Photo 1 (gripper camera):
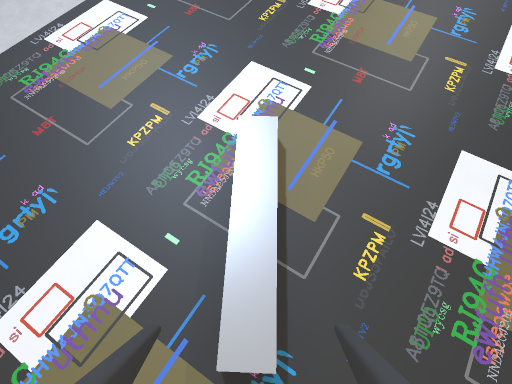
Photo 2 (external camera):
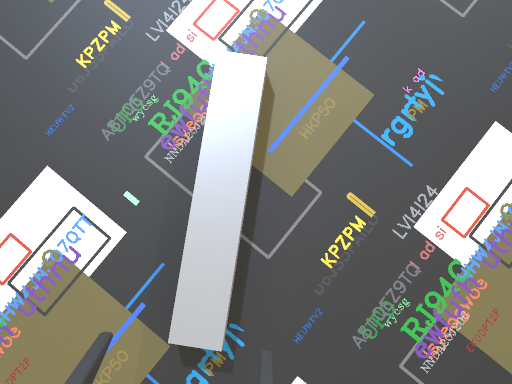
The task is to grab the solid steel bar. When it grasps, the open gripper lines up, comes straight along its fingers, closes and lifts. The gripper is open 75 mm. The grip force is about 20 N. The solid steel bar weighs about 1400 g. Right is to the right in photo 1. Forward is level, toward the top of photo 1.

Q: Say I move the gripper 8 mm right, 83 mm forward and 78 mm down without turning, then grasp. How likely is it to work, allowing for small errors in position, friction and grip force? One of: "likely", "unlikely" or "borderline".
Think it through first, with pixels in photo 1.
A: Open fingertips: [214, 224] and [310, 223]
Their height above the table: 11 mm
Way in: clear.
The fingers overlap it by 18 mm from their tips.
Width at the pads: 35 mm
Once gripped, the pads press on it head-on.
Weight: about 1400 g
Center of mass: [253, 224]
The pads can hold that.
Answer: likely
